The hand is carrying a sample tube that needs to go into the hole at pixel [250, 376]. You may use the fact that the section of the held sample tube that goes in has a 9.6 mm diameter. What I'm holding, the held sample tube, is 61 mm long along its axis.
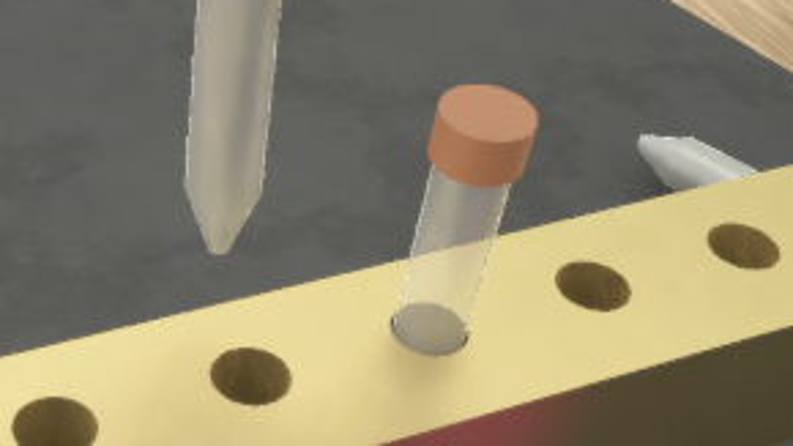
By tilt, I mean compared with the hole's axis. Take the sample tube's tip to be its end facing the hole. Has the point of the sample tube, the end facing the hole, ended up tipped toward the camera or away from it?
Toward the camera

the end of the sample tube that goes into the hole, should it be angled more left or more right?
left

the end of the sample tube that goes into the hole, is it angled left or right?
right

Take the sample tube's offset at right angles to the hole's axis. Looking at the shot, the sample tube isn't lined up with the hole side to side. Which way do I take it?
Right

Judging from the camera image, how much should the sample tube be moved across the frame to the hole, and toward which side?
6.3 mm toward the right

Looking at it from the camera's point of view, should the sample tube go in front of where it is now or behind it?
front
